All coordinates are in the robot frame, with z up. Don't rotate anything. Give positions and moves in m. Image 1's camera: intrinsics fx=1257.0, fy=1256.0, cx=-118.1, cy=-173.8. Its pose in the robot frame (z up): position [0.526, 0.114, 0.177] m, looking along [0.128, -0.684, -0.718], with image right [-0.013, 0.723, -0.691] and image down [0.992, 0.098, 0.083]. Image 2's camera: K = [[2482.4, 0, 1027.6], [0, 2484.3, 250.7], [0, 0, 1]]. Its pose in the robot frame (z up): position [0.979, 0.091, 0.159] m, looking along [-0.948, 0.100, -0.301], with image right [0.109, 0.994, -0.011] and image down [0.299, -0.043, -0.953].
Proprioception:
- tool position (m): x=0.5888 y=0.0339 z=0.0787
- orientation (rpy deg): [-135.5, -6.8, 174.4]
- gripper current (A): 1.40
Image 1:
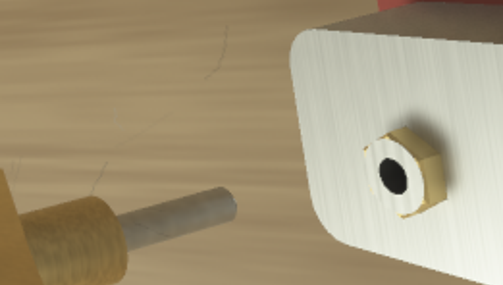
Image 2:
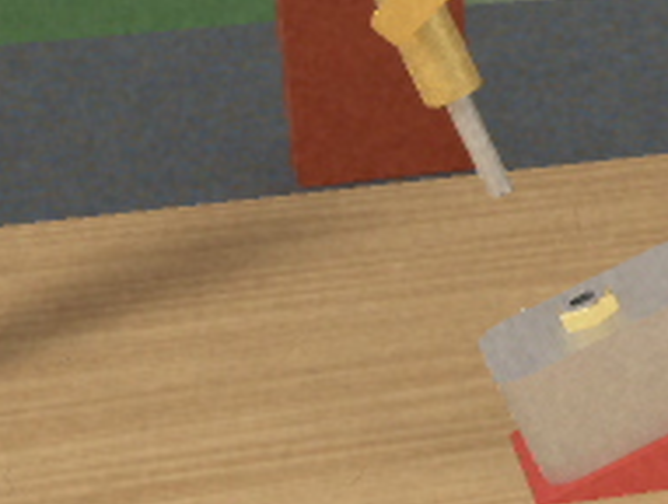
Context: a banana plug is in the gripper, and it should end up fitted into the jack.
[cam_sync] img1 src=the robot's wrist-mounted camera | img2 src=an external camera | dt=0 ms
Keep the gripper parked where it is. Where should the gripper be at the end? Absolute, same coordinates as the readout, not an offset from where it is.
x=0.5888 y=0.0339 z=0.0787
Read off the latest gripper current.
1.40 A
